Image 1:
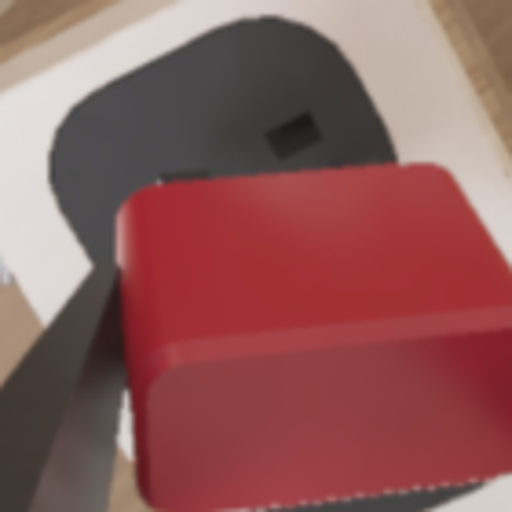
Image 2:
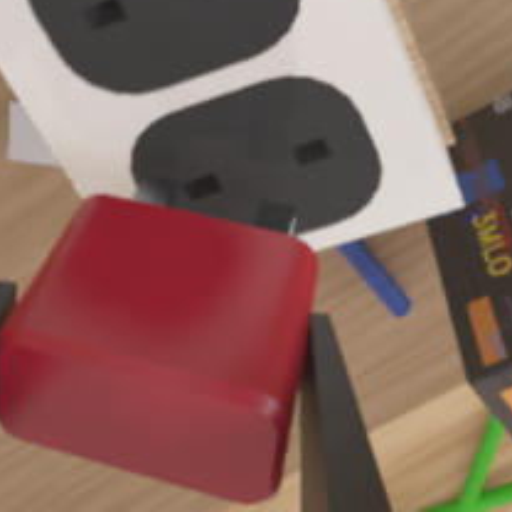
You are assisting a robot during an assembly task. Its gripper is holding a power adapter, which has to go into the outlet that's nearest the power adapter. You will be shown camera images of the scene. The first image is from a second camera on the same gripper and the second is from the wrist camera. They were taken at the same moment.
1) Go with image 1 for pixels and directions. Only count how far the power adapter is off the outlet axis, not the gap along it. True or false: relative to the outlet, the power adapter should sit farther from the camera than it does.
True

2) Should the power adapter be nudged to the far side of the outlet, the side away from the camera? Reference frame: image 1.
Yes

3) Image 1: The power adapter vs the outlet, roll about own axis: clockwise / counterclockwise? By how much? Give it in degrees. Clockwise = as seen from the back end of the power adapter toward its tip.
27.9° clockwise

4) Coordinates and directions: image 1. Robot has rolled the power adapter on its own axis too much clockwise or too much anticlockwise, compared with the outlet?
clockwise

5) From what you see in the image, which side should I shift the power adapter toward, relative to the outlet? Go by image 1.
The left

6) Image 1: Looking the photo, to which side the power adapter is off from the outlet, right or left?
Right

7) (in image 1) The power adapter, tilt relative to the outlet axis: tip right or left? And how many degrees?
12.4° left

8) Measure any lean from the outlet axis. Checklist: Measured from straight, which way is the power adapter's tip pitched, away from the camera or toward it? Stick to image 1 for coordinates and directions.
The tip is pitched 2.2° toward the camera.

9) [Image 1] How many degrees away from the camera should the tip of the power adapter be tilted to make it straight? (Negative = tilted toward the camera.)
2.2°
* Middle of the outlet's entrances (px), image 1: (221, 172)
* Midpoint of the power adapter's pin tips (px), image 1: (268, 176)
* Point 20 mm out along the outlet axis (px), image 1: (207, 241)
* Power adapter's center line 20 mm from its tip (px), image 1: (296, 259)
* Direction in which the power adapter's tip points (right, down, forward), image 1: [-0.17, -0.30, 0.94]
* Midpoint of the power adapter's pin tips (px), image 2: (218, 197)
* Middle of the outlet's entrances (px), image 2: (255, 170)
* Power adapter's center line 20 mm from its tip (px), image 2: (189, 273)
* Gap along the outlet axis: 5.7 mm
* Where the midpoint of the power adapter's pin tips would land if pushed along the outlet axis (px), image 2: (220, 175)
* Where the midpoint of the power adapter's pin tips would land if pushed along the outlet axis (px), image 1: (270, 158)

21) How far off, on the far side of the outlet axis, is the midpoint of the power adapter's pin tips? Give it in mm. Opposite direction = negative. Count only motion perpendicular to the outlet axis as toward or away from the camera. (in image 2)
1.5

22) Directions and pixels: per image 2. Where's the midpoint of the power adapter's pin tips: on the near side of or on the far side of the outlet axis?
Far side

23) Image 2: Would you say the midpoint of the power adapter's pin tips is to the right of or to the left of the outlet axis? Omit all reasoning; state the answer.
Left
